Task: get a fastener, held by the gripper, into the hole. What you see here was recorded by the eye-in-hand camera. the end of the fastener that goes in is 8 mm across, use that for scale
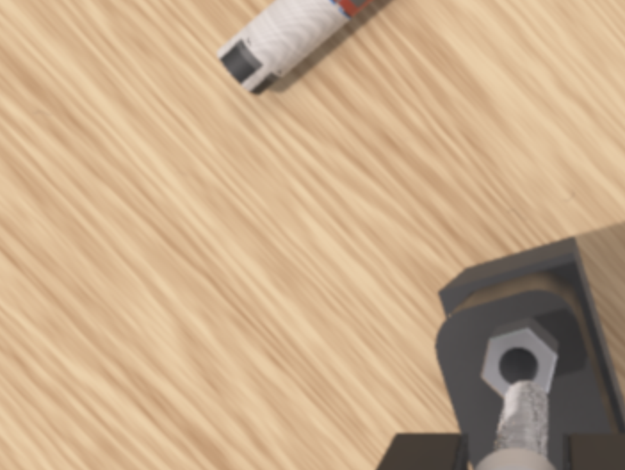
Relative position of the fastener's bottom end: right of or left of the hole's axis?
Right
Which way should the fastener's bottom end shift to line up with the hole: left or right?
Left
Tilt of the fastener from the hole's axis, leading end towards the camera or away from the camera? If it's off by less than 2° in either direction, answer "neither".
neither
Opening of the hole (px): (518, 366)
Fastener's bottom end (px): (526, 401)
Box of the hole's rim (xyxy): [498, 346, 538, 386]
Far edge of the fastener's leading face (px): (521, 420)
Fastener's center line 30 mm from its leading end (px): (518, 464)
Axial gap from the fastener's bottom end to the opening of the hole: 20.0 mm
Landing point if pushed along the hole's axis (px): (533, 371)
